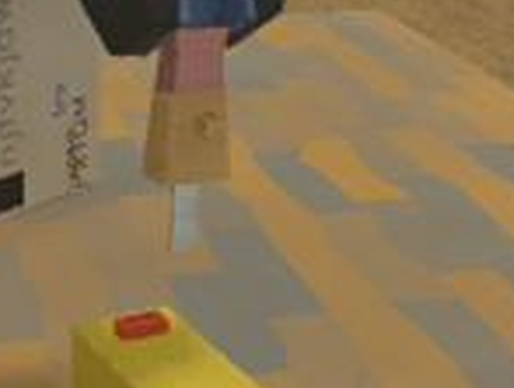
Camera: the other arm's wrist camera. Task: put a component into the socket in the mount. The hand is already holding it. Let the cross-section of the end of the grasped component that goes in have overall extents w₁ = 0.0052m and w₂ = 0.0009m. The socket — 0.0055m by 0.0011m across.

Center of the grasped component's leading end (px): (183, 250)
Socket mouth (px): (141, 317)
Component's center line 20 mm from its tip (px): (187, 135)
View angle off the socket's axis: 64°
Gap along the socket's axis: 11 mm
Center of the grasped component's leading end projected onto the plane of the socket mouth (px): (180, 310)
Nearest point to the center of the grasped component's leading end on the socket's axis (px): (142, 257)
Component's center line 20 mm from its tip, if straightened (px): (187, 138)

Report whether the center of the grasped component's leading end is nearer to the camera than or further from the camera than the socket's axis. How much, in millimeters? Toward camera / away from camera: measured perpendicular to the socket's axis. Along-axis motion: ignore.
Further, 4 mm

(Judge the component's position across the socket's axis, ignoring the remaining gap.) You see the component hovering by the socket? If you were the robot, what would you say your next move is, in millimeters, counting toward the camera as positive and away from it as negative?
+4 mm

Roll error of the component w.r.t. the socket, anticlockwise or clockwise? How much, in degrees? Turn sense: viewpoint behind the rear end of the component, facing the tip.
Hard to tell from this view: probably between 10° clockwise and 45° anticlockwise. A closer look or another angle would help.

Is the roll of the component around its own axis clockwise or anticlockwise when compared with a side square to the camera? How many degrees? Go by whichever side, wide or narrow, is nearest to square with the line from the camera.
Unclear from this view: somewhere between 11° anticlockwise and 66° anticlockwise. A closer look or another angle would help.
